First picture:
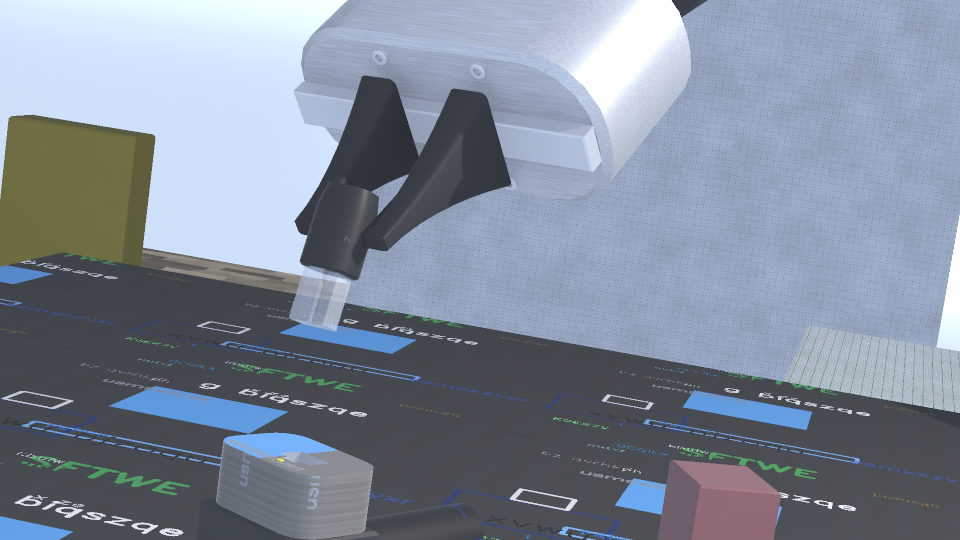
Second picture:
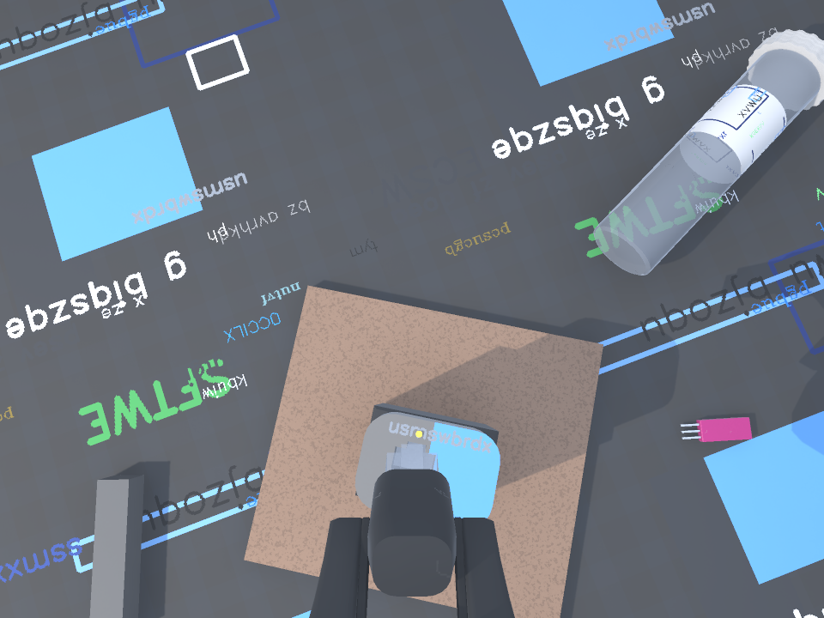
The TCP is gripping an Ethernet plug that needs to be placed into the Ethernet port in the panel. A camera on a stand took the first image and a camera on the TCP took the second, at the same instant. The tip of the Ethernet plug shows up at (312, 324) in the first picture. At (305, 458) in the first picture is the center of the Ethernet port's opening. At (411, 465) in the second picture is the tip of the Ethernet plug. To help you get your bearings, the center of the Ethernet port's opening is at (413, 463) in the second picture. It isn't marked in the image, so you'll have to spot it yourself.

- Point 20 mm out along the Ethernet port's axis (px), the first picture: (314, 387)
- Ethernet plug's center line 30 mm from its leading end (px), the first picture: (344, 219)
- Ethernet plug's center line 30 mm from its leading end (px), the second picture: (411, 537)
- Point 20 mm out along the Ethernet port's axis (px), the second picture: (411, 472)
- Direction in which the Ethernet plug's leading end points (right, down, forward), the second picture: [0.00, -0.17, 0.99]
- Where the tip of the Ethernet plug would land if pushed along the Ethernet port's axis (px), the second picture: (414, 449)
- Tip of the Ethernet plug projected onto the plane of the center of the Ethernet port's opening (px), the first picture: (294, 459)
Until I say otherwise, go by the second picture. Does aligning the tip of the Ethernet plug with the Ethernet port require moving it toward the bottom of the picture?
Yes
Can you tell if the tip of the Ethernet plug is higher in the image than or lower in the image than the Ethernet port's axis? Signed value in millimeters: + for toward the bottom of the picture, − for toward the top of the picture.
-3.9
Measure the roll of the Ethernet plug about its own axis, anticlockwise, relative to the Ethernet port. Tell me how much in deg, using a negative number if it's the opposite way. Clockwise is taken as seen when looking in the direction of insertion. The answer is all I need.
11
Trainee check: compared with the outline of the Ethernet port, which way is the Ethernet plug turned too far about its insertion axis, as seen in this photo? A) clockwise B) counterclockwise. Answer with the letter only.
B
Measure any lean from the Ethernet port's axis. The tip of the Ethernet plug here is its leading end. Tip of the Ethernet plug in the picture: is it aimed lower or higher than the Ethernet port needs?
higher
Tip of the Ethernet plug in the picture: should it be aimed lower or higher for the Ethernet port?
lower
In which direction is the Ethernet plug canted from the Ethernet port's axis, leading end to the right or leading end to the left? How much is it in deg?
Left, 1°
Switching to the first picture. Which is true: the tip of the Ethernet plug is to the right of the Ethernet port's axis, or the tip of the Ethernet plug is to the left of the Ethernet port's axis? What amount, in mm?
Left, 2.7 mm
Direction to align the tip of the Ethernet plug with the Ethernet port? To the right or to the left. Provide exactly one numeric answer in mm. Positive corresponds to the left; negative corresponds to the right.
-2.7
